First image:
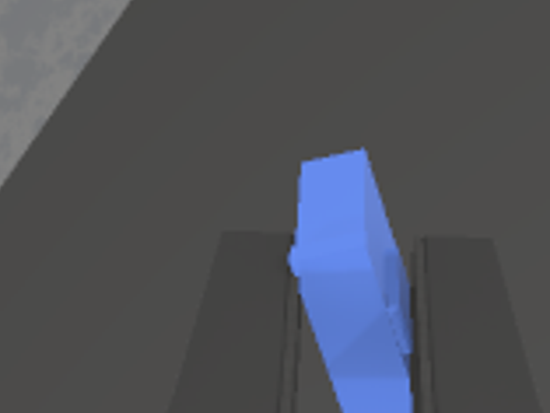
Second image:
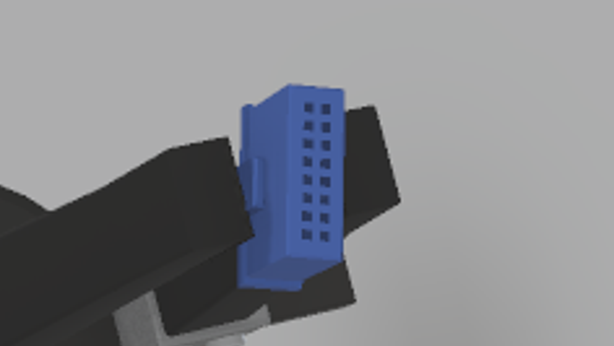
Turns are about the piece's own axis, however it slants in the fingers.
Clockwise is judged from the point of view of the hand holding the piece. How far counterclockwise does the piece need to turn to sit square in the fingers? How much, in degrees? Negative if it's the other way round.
-16.7
